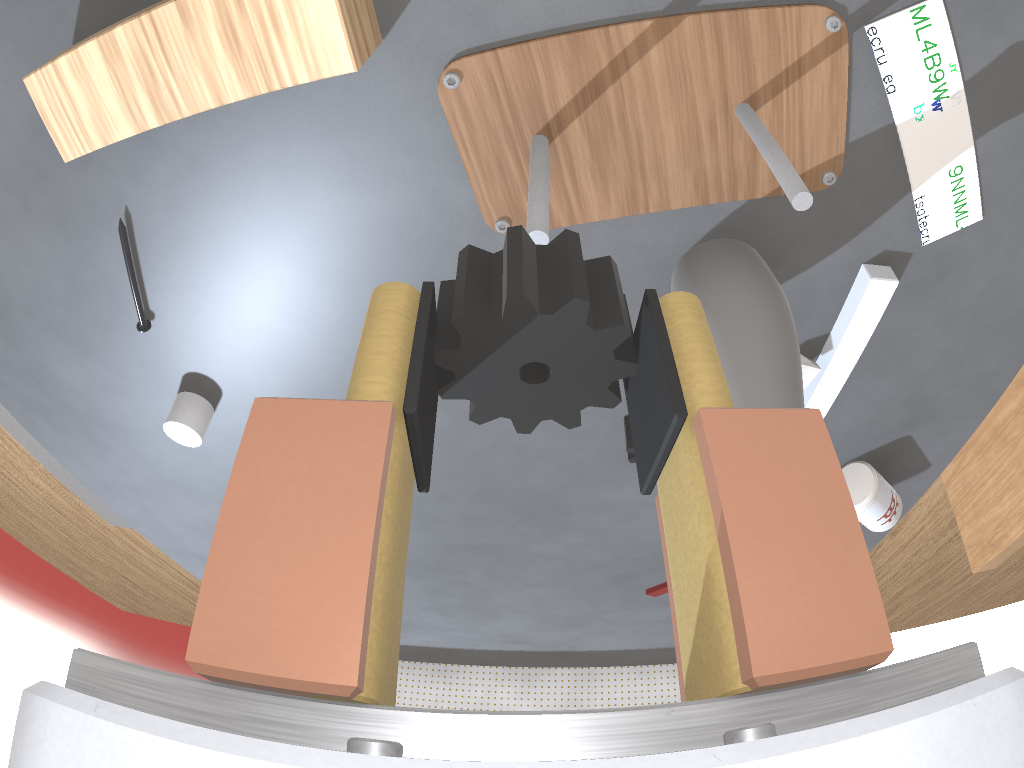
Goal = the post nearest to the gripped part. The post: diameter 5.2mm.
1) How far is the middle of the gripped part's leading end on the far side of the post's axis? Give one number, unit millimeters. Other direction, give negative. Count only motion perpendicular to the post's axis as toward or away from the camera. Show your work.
Leading end at [532, 302], post at [537, 240]
Gap along the axis ≈ 23.4 mm
Pushed straight on, it lands at [534, 231]
Its miss has a component of 8.8 px to the near side
Scale that way ≈ 3.67 px/mm
Offset = 8.8 / 3.67 = 2.4 mm
=> -2.4
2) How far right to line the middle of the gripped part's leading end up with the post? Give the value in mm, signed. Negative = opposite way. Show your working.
Leading end at [532, 302], post at [537, 240]
Gap along the axis ≈ 23.4 mm
Pushed straight on, it lands at [534, 231]
Its miss has a component of 3.0 px left
Scale that way ≈ 4.54 px/mm
Offset = 3.0 / 4.54 = 0.7 mm
=> 0.7
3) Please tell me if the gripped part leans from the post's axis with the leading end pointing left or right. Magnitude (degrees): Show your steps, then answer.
Leading end at [532, 302]
10 mm back along its center line: [533, 339]
If it were straight, that would be at [530, 339]
The difference has a component of 2.9 px right
At about 5.67 px/mm, that's 2.9 / 5.67 = 0.5 mm
Its rear end leans asin(0.5 / 10) = 3° that way, so its leading end points left
=> 3° left
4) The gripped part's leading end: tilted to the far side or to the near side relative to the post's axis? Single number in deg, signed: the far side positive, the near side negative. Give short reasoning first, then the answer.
If it were straight, the gripped part would be seen about 42° from end-on
It's seen about 42° from end-on
Its rear end leans 42 - 42 = 0°
=> 0
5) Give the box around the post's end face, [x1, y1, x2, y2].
[525, 230, 548, 249]
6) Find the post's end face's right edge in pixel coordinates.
[548, 240]
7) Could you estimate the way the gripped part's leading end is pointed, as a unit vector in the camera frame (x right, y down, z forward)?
[0.00, -0.76, 0.66]
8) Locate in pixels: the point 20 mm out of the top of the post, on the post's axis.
[535, 299]
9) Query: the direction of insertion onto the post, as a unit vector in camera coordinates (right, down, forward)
[0.05, -0.76, 0.65]
